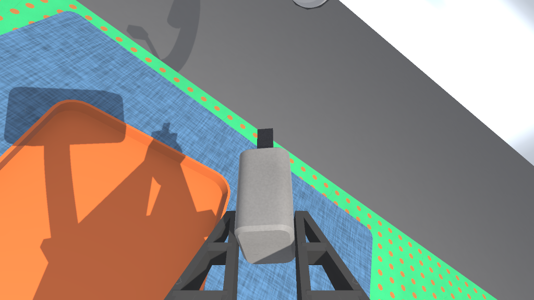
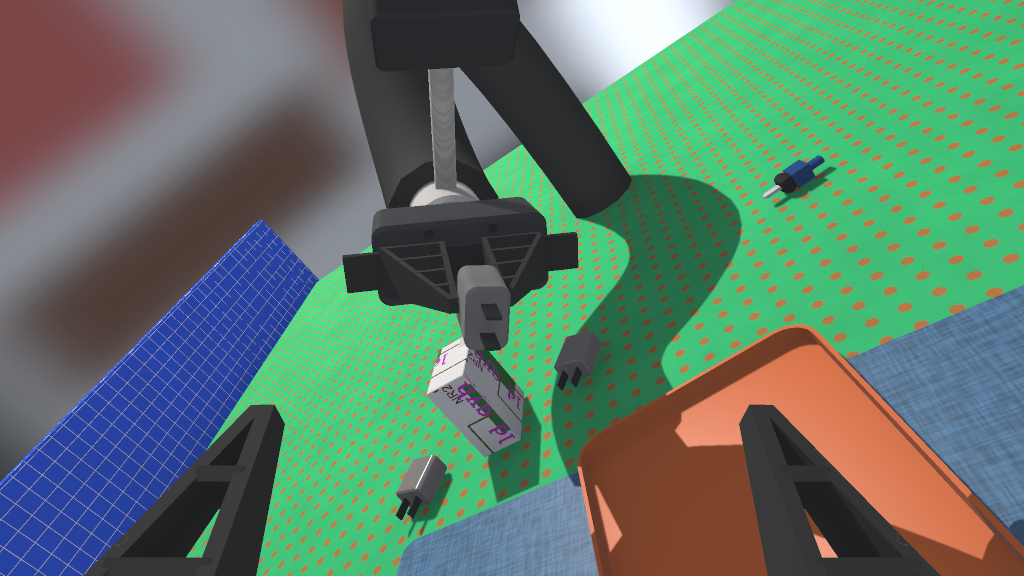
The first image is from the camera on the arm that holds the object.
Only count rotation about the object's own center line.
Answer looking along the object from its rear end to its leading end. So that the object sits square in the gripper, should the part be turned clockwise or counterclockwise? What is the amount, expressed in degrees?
clockwise, 6 degrees
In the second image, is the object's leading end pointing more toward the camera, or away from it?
toward
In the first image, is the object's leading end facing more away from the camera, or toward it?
away
